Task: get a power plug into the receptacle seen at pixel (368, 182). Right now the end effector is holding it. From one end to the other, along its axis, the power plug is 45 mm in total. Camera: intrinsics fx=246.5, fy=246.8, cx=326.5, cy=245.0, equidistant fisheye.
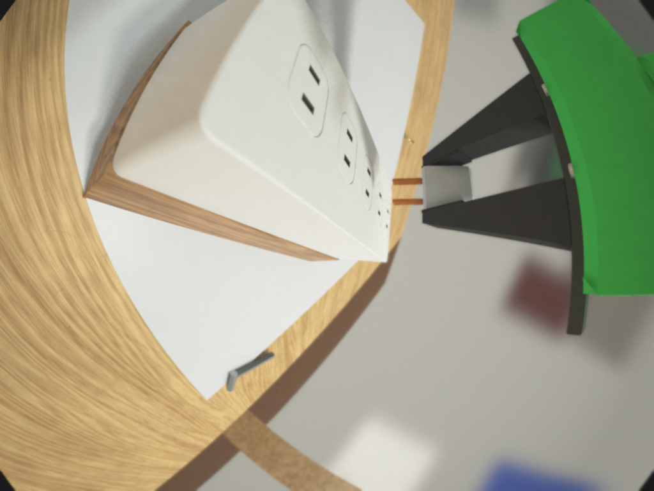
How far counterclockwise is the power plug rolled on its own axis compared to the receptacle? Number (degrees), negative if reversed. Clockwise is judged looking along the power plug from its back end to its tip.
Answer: 0

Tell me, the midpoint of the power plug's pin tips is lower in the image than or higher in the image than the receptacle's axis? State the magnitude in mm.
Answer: 5 mm lower

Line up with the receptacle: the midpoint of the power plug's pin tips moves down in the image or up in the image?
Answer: up

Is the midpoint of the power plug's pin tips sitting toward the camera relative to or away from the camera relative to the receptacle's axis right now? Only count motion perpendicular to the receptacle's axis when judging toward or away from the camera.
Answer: away

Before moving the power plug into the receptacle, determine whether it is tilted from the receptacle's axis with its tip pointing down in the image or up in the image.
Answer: down

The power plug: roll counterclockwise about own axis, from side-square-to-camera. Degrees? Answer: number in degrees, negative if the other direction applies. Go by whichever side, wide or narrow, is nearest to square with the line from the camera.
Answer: -22
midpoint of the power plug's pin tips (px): (392, 191)
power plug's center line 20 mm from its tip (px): (426, 191)
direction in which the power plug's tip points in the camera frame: [-0.93, -0.01, 0.38]
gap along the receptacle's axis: 12 mm
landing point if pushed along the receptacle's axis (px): (373, 191)
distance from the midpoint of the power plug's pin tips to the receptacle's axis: 13 mm
